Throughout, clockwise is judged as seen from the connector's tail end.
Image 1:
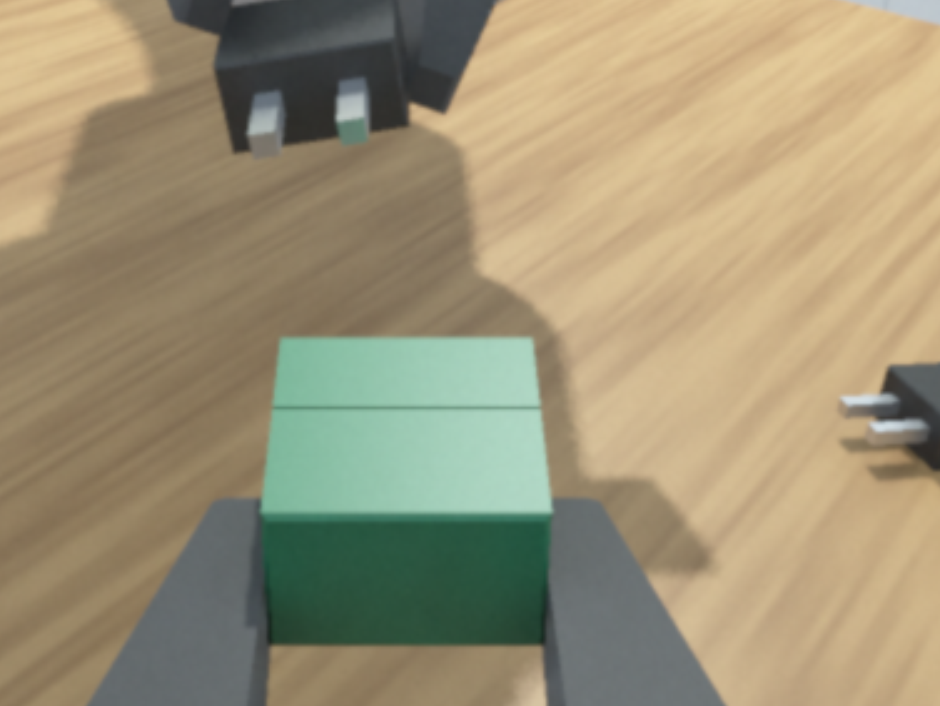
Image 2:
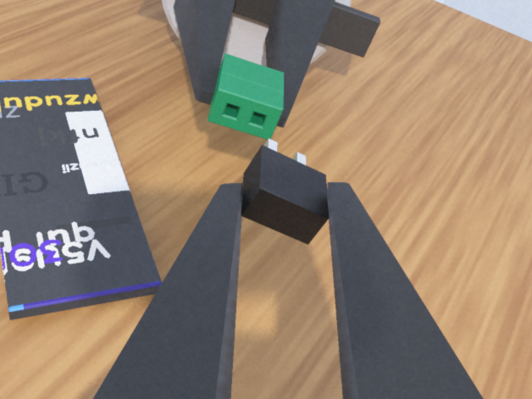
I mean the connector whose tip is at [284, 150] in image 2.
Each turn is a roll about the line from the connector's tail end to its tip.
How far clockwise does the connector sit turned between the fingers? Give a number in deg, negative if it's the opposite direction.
30

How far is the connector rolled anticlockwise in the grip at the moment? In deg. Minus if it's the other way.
-30
